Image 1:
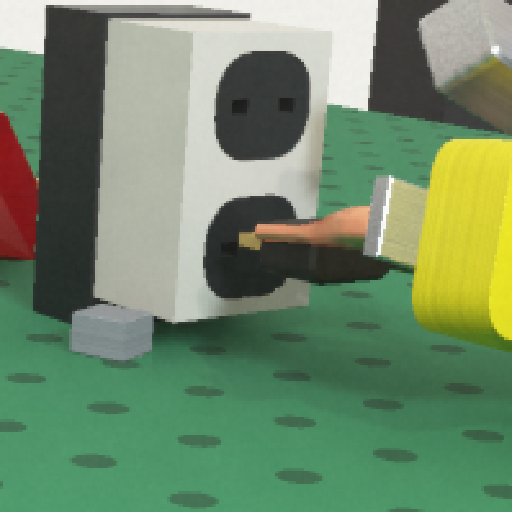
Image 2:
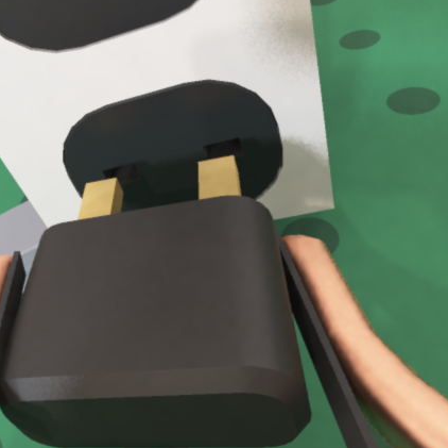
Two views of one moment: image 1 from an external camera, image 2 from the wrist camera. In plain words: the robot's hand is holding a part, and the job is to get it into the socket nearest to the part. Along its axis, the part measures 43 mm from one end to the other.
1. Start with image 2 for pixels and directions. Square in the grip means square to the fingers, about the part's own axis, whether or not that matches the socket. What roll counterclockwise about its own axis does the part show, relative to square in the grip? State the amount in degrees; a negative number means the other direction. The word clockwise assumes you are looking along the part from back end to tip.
15
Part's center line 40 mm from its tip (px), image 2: x=144, y=397
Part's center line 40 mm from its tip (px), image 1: x=348, y=255
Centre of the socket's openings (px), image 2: x=171, y=163
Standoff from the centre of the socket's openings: 9.4 mm
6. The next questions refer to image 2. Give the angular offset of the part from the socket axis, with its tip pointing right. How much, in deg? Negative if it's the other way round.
3
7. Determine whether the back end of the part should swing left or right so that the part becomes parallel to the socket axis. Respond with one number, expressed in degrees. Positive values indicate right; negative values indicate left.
3
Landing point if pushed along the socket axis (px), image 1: x=251, y=231
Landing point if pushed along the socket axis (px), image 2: x=158, y=145
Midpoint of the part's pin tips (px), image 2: x=159, y=176
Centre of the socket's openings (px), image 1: x=251, y=247
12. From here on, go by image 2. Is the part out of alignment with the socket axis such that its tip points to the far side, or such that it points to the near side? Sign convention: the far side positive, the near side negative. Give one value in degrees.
0
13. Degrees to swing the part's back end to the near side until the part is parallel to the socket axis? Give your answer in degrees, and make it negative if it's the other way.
0
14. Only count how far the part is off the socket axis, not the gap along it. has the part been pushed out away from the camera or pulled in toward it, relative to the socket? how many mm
pulled in toward the camera, 5.0 mm
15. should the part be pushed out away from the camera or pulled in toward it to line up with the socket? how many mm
pushed out away from the camera, 5.0 mm
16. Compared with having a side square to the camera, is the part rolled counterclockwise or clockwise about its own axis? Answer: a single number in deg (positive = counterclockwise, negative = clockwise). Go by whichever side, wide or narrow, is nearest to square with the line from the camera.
20
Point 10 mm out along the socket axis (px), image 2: x=172, y=197
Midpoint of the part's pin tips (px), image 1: x=269, y=236
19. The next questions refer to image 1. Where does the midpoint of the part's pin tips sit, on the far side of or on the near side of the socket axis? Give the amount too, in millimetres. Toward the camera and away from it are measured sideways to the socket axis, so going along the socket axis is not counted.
Near side, 2.3 mm
